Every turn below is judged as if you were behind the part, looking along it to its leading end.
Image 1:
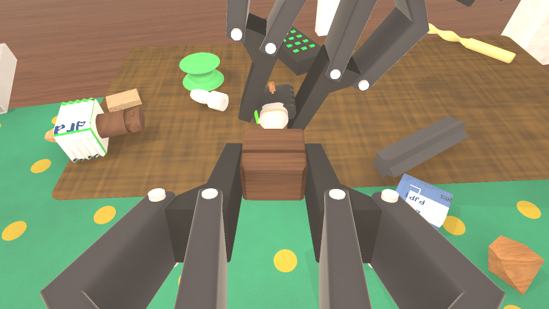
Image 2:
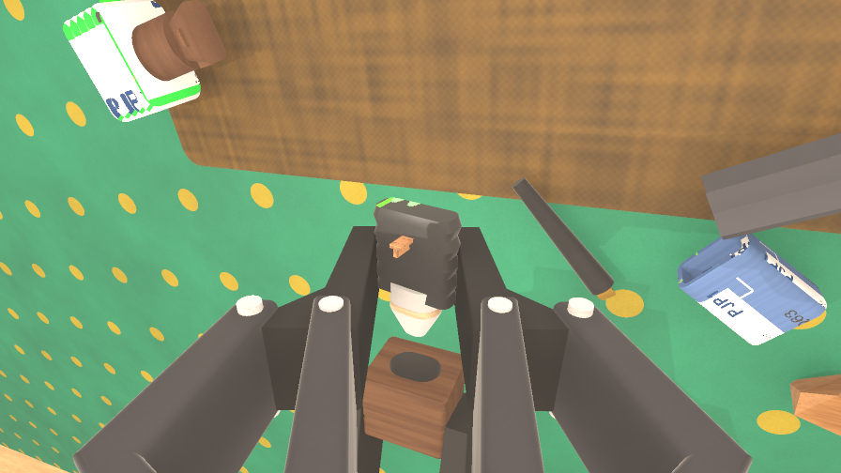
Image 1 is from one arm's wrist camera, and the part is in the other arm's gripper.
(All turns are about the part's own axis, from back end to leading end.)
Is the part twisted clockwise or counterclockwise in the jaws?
clockwise

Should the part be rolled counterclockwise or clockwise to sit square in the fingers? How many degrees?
counterclockwise, 32 degrees
